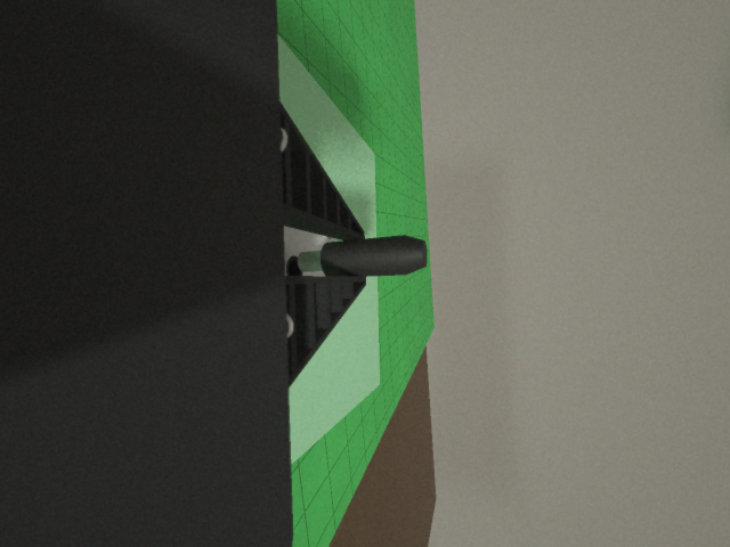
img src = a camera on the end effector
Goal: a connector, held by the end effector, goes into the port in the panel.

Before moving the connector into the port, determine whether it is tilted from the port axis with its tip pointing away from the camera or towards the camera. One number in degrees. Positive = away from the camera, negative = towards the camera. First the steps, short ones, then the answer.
Tip at x=300, y=262
50 mm back along its center line: x=415, y=254
If it were straight, that would be at x=415, y=254
The difference has a component of 0.0 px towards the camera
At about 0.57 px/mm, that's 0.0 / 0.57 = 0.0 mm
Its back end leans asin(0.0 / 50) = 0° that way
=> 0
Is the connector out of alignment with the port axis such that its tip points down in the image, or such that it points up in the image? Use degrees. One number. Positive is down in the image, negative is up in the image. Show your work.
Tip at x=300, y=262
50 mm back along its center line: x=415, y=254
If it were straight, that would be at x=415, y=254
The difference has a component of 0.0 px down in the image
At about 2.72 px/mm, that's 0.0 / 2.72 = 0.0 mm
Its back end leans asin(0.0 / 50) = 0° that way
=> 0
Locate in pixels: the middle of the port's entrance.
x=294, y=270
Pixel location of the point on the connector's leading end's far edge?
x=304, y=261
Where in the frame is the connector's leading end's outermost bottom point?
x=301, y=269
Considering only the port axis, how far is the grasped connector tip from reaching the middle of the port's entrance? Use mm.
3.3 mm
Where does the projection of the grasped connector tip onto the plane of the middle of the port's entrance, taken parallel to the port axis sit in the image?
x=294, y=262
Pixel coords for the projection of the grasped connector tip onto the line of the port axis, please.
x=301, y=269
